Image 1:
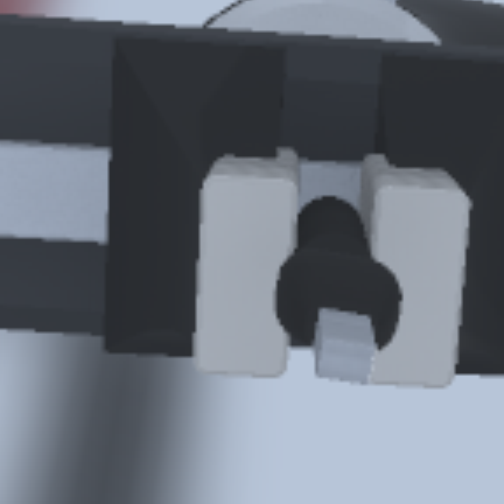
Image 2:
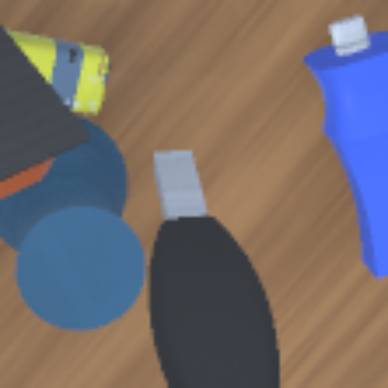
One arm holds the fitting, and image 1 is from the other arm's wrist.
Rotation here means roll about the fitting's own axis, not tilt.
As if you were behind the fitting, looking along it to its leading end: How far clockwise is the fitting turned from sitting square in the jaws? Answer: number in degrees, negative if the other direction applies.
-6
